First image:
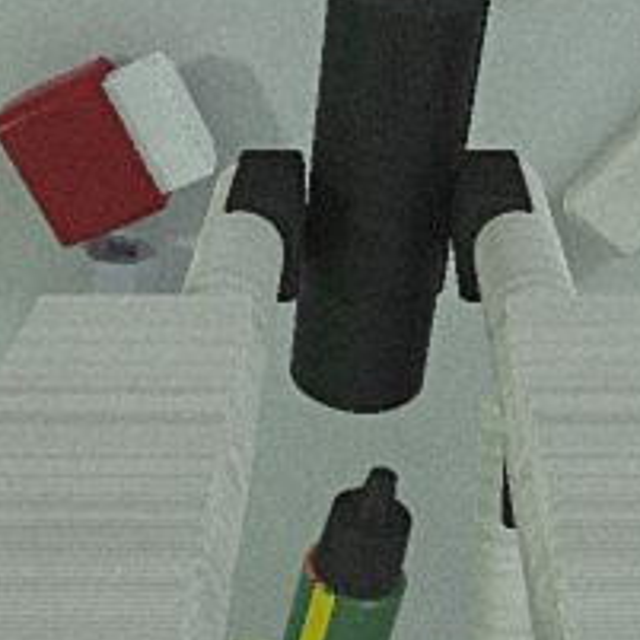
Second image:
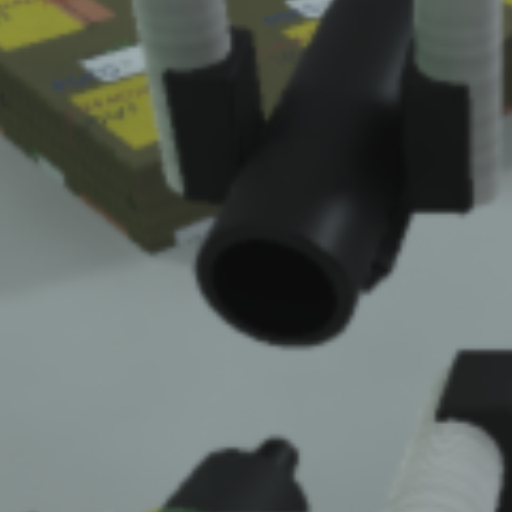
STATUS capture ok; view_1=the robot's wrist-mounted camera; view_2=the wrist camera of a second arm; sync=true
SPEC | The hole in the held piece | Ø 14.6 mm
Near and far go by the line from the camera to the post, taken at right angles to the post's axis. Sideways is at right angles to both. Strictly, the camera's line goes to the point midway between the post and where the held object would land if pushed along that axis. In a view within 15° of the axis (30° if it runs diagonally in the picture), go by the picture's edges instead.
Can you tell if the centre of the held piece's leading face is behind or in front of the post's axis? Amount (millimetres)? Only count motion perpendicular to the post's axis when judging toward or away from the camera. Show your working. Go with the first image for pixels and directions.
The first image: leading end at (356, 374), post at (384, 474)
The second image: leading end at (274, 289), post at (281, 451)
Let g be the gap along the axis, d the offset away from the first image's camera, and s the offset to the right in the first image
s ≈ -7.7 mm
In the first image it looks 11.9 mm out along the axis: 0.84 g + 0.53 d + 0.01 s = 11.9
In the second image it looks 15.3 mm out along the axis: 0.75 g - 0.52 d + 0.4 s = 15.3
Solving: g = 19.1 mm, d = -7.7 mm
So: 7.7 mm in front
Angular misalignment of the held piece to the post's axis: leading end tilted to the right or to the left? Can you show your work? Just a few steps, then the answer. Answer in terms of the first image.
Leading end at (356, 374)
50 mm back along its center line: (401, 31)
If it were straight, that would be at (450, 29)
The difference has a component of 45.1 px to the left
At about 8.17 px/mm, that's 45.1 / 8.17 = 5.5 mm
Its back end leans asin(5.5 / 50) = 6° that way, so its leading end points to the right
So: Right
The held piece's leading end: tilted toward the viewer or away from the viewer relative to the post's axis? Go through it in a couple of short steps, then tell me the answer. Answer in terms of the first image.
If it were straight, the held piece would be seen about 62° from end-on
It's seen about 56° from end-on
Its back end leans 62 - 56 = 6° toward the viewer, so its leading end points away from the viewer
So: Away
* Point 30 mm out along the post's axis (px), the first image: (435, 298)
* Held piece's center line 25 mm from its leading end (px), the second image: (331, 163)
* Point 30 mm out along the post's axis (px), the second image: (383, 296)
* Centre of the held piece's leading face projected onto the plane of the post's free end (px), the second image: (197, 389)
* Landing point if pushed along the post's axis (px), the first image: (325, 487)
